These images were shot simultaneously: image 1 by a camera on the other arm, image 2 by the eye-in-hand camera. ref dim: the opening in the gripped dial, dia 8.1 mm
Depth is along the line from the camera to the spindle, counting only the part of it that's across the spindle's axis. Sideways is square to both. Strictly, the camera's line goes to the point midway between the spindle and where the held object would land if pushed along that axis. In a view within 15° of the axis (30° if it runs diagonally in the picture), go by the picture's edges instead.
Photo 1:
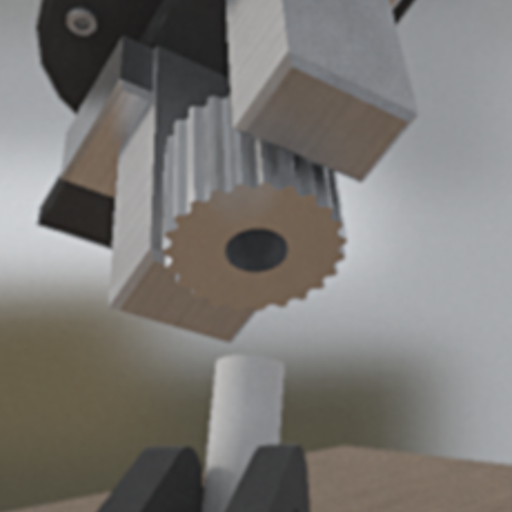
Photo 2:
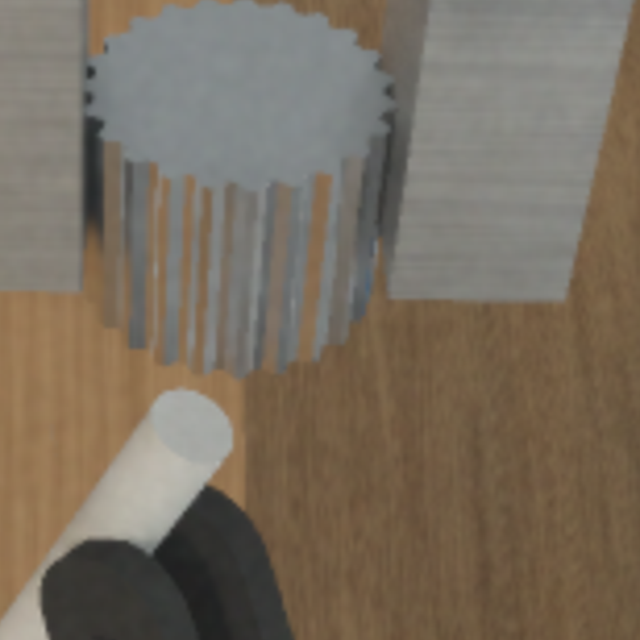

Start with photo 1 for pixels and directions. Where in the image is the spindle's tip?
(250, 364)
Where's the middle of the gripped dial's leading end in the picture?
(256, 250)
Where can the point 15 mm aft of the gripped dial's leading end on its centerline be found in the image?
(251, 175)
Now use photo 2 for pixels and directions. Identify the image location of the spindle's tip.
(192, 426)
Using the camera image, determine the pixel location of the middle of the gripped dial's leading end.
(226, 274)
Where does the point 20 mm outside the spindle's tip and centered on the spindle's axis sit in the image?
(296, 285)
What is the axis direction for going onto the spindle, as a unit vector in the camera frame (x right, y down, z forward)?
[-0.38, 0.61, 0.69]
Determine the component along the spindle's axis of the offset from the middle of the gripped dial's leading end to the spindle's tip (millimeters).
16.9 mm
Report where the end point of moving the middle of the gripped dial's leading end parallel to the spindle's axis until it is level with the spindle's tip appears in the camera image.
(144, 394)
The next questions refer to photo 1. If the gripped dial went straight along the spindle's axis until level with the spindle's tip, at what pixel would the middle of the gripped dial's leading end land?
(246, 376)
